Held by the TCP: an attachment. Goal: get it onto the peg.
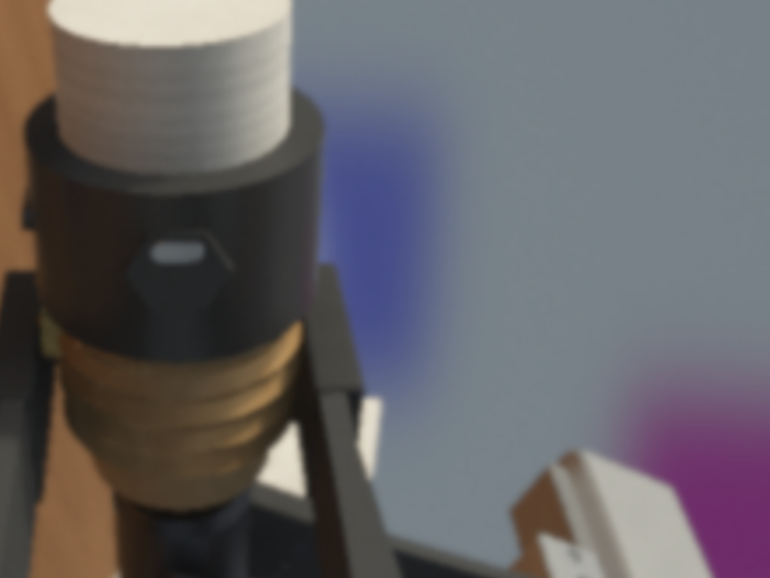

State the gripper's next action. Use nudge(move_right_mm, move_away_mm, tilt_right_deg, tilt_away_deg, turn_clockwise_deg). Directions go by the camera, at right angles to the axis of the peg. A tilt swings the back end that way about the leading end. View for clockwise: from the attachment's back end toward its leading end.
nudge(0.1, 0.4, 0, 0, 0)
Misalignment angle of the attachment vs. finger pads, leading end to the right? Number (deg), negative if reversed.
0
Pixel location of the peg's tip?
(181, 480)
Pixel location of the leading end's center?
(180, 447)
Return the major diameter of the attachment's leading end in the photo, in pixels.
179
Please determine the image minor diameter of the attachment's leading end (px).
118
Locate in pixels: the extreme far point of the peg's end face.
(180, 441)
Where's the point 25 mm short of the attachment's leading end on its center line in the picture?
(178, 312)
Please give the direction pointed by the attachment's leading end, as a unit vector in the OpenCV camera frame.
[0.06, 0.82, 0.57]
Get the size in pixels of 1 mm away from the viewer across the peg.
4.4
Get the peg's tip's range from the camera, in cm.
18.1 cm
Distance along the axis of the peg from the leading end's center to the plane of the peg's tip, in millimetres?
7.3 mm
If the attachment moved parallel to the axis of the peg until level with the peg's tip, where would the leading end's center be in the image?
(181, 482)
